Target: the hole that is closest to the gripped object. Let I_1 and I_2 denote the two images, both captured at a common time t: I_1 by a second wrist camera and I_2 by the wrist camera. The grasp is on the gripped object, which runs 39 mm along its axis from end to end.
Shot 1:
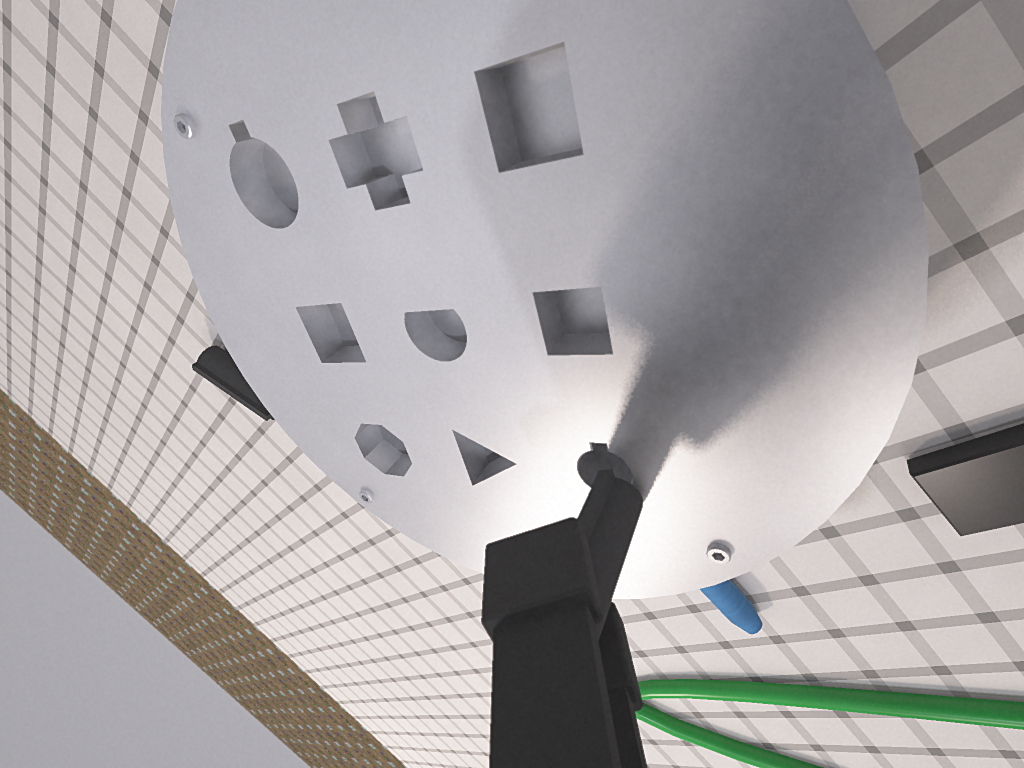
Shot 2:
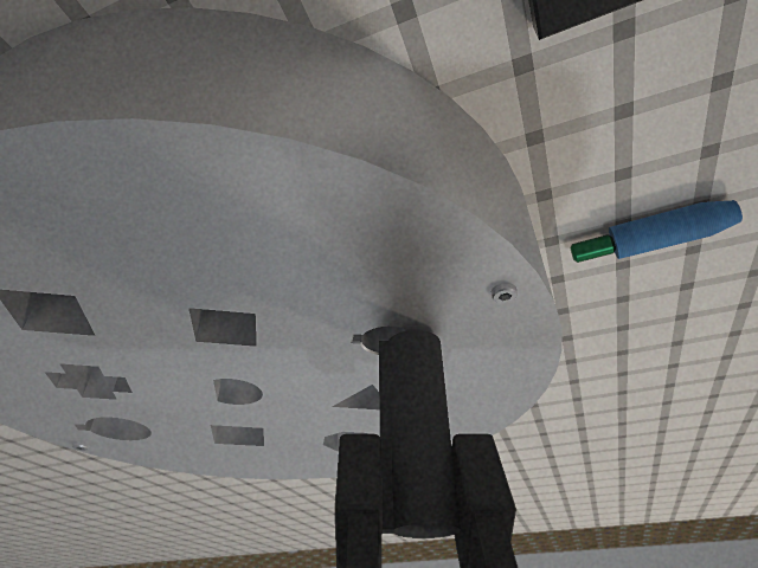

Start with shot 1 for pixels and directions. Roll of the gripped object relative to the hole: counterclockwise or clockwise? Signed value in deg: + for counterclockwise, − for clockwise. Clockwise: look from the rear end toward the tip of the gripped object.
8.9

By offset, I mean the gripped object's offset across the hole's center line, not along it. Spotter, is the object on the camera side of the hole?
No

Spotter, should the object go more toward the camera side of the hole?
Yes
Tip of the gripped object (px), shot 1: (616, 497)
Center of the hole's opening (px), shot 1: (604, 472)
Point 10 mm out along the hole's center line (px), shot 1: (590, 503)
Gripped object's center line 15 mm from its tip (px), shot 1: (596, 547)
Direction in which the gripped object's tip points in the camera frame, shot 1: [0.43, -0.52, 0.74]
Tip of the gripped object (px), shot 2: (413, 344)
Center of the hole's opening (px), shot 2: (387, 341)
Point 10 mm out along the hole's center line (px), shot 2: (389, 380)
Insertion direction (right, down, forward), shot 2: [0.00, -0.78, 0.63]
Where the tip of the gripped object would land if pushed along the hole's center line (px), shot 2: (413, 338)
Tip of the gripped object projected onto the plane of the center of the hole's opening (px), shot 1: (618, 492)
